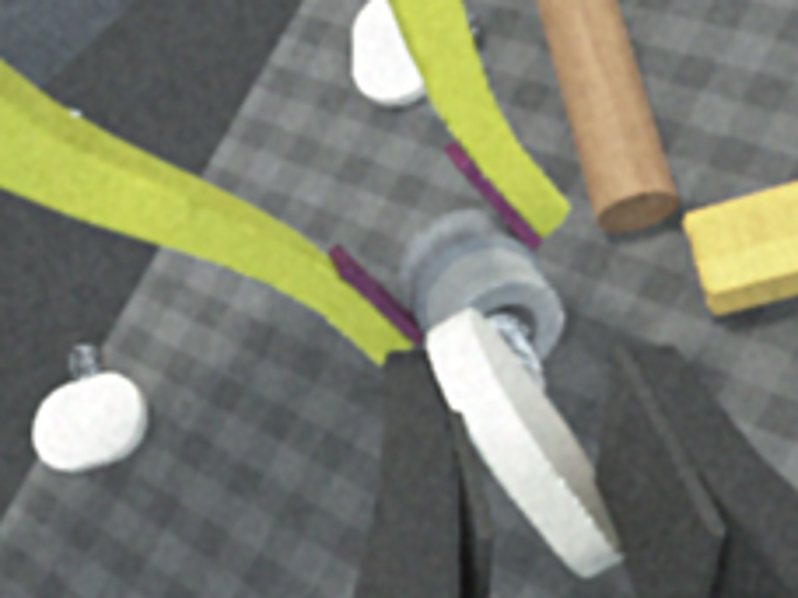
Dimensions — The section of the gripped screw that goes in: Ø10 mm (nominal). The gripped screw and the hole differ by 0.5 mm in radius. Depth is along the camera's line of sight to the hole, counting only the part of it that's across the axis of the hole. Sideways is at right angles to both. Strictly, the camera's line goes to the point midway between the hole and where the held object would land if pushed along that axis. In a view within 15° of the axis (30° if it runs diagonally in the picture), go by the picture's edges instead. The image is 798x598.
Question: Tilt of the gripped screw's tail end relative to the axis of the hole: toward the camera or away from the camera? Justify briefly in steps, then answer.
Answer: Tip at (496, 341)
30 mm back along its center line: (535, 455)
If it were straight, that would be at (578, 462)
The difference has a component of 25.2 px toward the camera
At about 5.27 px/mm, that's 25.2 / 5.27 = 4.8 mm
Its tail end leans asin(4.8 / 30) = 9° that way, so its tip points away from the camera
So: Toward
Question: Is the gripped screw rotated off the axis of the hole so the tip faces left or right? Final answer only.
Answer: Right
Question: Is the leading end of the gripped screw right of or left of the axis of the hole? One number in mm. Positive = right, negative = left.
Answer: -1.9
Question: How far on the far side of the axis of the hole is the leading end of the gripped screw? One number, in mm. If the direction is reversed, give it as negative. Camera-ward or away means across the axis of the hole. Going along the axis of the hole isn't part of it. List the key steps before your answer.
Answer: Tip at (496, 341), hole at (505, 333)
Gap along the axis ≈ 4.0 mm
Pushed straight in, it lands at (487, 327)
Its miss has a component of 14.3 px toward the camera
Scale that way ≈ 4.81 px/mm
Offset = 14.3 / 4.81 = 3.0 mm
So: -3.0
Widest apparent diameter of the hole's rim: 69 px
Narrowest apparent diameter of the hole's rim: 52 px
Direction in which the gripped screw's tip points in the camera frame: [0.03, -0.51, 0.86]
